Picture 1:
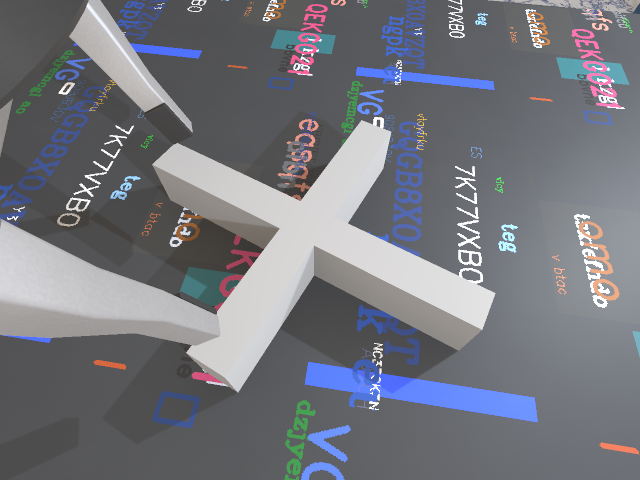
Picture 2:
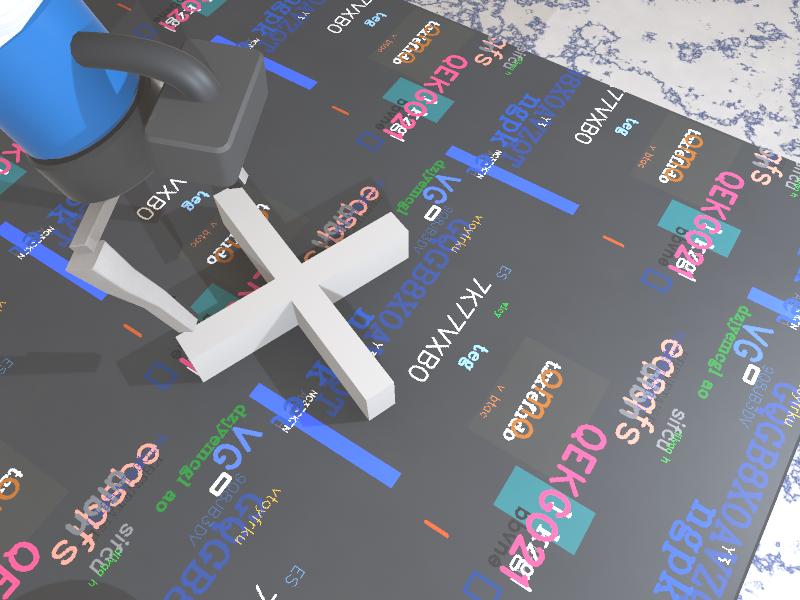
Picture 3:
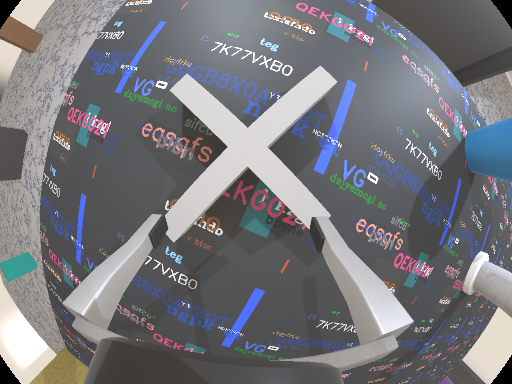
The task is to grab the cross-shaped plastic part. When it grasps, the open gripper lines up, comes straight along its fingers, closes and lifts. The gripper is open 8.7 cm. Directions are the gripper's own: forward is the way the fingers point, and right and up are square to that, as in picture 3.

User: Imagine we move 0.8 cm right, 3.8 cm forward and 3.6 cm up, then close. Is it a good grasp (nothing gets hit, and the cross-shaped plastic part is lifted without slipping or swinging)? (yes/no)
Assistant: yes
